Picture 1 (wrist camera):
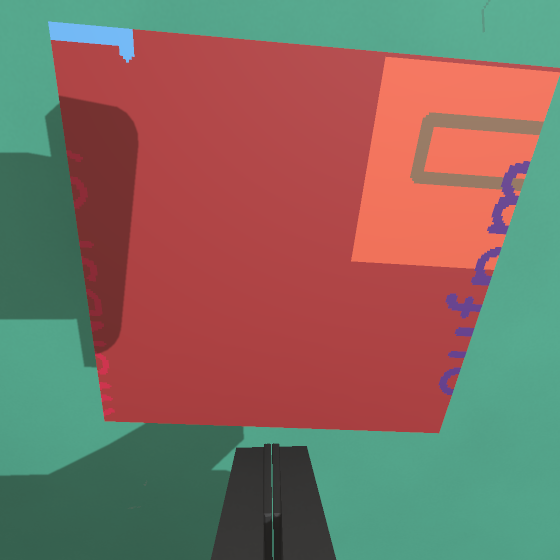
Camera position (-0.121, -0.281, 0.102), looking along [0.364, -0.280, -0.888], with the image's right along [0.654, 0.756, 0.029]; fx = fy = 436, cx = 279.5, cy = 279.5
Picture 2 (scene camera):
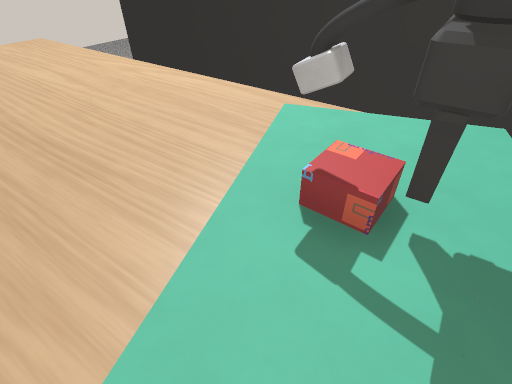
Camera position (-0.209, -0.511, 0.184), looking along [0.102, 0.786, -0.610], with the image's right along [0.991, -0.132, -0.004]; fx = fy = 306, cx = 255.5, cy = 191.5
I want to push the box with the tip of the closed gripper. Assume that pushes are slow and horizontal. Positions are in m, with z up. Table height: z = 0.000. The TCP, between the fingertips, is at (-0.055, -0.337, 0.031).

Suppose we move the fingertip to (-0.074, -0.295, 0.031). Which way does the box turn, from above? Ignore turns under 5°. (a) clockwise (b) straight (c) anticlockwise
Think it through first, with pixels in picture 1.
The push goes from (271, 468) to (372, 314).
In picture 1, it goes mostly up.
The center of mass is at (286, 233). Projected to the push's height, it's at (288, 256).
The push's line passes right of the center of mass.
Pushing up, right of the center of mass, turns it counterclockwise.
Answer: c

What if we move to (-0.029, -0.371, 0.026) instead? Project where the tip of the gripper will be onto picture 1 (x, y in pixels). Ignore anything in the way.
(245, 553)

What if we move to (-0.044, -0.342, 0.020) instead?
(285, 462)

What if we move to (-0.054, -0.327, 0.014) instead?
(302, 399)

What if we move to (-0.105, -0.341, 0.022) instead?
(104, 321)
